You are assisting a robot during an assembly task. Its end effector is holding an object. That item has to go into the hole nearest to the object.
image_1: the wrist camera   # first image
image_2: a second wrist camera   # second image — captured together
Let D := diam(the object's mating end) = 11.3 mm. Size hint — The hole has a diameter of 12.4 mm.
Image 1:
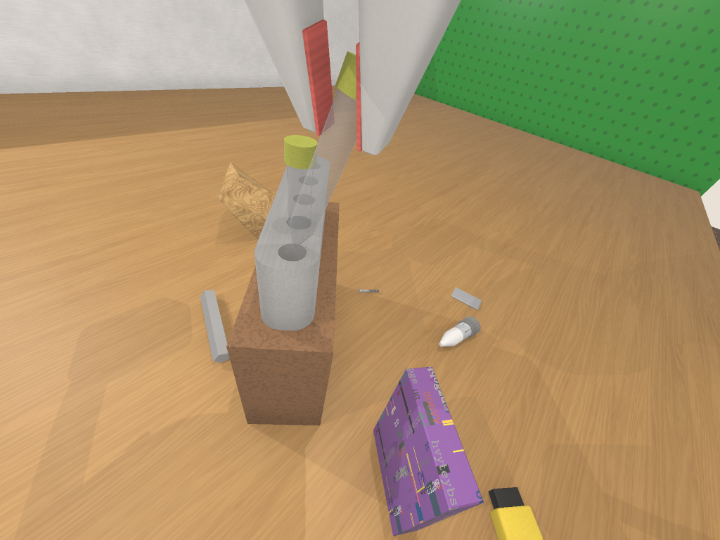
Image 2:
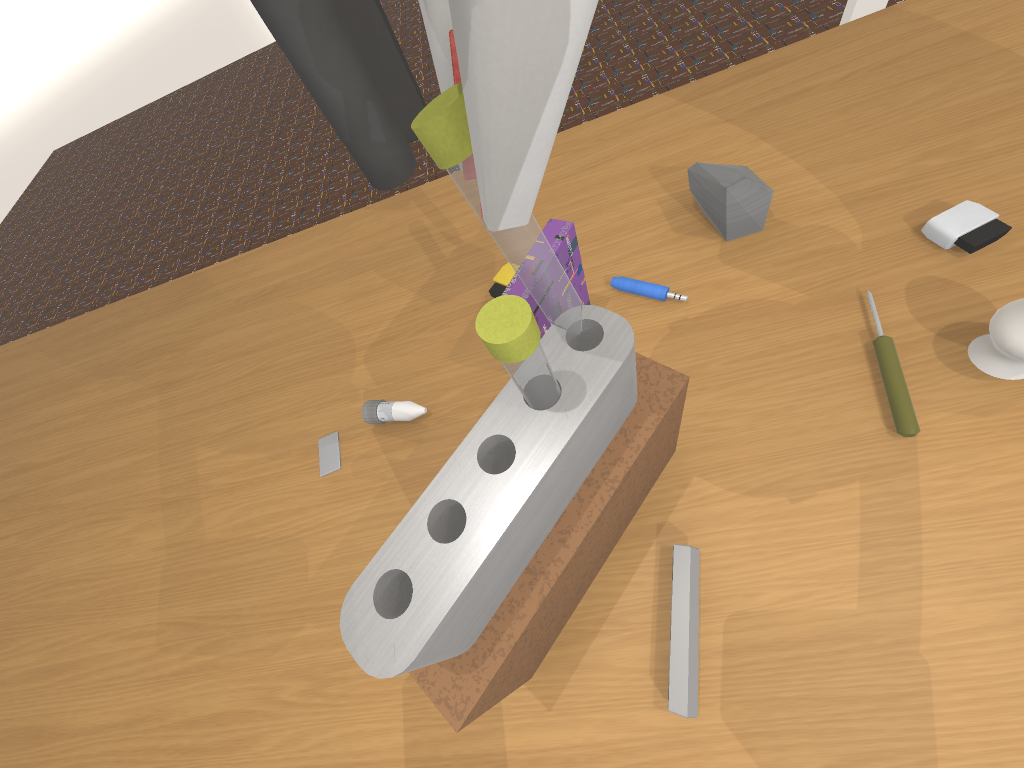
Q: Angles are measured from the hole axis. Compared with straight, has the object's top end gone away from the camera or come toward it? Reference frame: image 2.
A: Away

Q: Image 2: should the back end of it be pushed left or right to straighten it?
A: right

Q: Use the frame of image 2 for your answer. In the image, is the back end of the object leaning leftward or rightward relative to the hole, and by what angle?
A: Leftward, 12.0°

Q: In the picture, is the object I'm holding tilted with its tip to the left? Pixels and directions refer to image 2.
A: No

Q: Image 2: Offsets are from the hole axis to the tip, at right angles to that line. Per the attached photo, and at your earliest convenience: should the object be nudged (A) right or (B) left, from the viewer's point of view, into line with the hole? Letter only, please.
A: A

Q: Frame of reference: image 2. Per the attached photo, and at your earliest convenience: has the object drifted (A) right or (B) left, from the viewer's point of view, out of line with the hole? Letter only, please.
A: B

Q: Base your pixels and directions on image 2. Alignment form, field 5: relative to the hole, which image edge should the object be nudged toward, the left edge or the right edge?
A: Right edge
